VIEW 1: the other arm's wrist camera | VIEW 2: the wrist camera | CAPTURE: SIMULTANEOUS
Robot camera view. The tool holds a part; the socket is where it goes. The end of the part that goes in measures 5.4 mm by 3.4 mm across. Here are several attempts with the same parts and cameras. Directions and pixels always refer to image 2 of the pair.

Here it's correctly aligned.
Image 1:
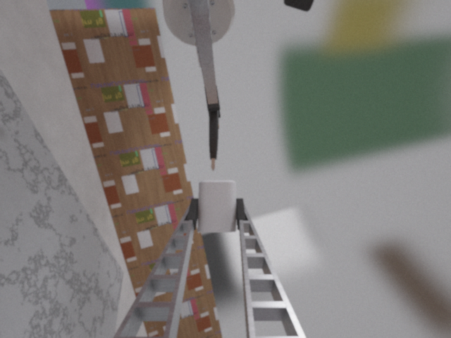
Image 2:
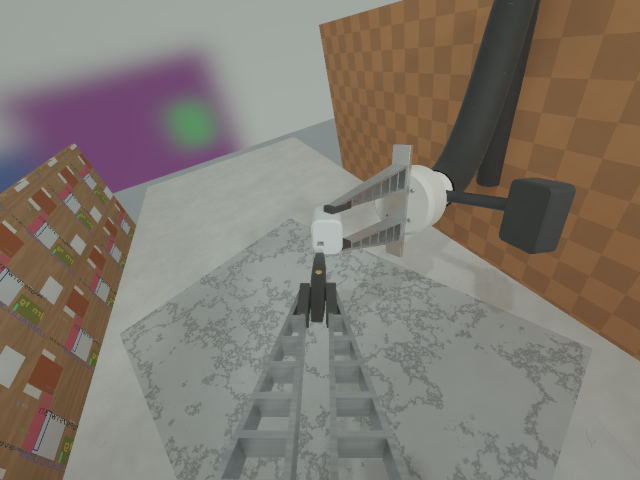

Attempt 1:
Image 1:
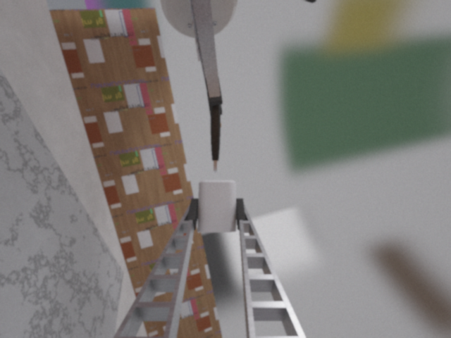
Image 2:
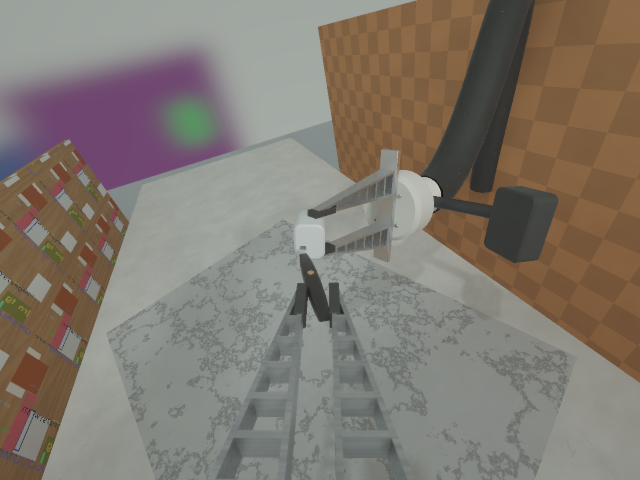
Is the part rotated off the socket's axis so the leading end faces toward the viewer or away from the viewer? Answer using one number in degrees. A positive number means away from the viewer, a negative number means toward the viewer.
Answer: 2.9
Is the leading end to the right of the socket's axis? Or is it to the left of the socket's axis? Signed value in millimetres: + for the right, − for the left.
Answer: -0.8
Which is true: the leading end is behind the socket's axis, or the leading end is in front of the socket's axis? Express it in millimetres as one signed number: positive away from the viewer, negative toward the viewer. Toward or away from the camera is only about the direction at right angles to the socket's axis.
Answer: -1.9
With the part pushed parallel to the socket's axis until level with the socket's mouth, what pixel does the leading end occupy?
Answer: (302, 245)

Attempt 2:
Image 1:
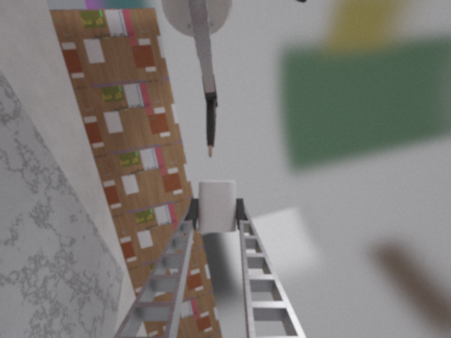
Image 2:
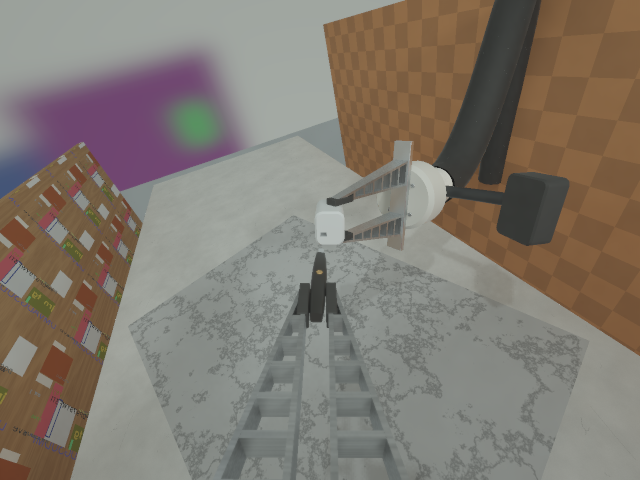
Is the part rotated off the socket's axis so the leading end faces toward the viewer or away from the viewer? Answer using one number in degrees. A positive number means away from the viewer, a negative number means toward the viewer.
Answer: 0.0
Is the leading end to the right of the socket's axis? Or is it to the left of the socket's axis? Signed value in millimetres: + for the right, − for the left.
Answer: -1.2
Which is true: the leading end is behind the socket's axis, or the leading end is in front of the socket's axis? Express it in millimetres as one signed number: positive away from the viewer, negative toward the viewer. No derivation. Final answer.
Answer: 3.0
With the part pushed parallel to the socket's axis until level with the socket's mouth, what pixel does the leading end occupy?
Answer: (321, 237)

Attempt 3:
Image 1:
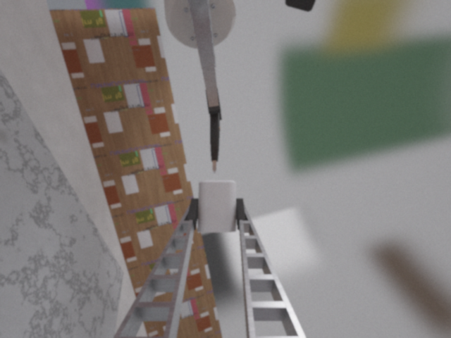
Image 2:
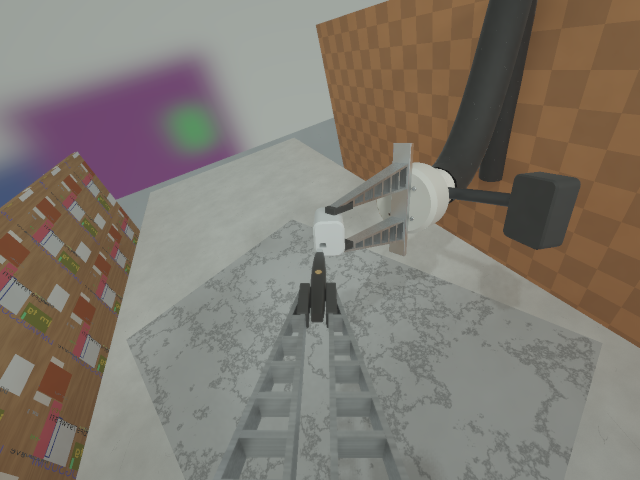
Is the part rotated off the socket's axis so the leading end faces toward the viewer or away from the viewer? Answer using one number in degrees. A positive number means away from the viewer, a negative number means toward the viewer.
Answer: -0.2
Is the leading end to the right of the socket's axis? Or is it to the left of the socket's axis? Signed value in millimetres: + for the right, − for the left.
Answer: -2.2
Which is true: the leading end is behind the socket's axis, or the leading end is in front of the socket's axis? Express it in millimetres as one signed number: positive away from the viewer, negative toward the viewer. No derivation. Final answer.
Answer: -1.0
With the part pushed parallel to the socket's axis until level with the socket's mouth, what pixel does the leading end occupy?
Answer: (320, 244)

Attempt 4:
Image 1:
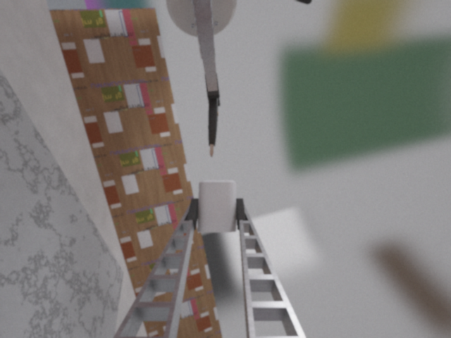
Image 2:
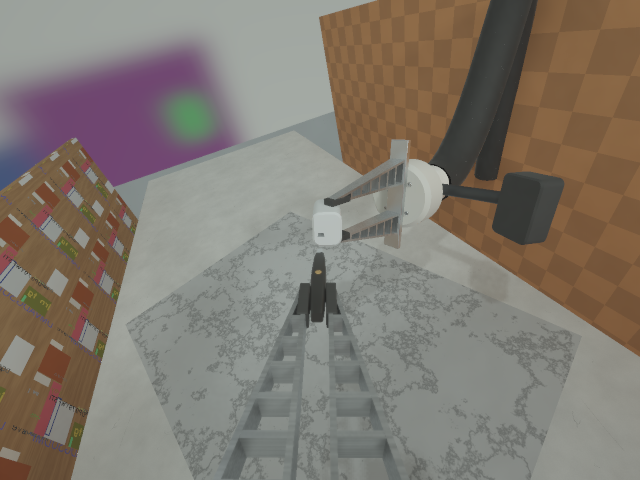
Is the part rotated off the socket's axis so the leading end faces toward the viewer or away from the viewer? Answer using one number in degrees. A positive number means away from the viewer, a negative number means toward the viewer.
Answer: 1.2
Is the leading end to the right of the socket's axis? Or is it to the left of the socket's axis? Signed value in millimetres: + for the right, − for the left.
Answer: -0.1
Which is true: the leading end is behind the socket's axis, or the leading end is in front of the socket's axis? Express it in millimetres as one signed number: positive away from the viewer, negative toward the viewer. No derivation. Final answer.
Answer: 1.8
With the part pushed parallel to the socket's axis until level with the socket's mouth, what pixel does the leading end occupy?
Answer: (320, 236)
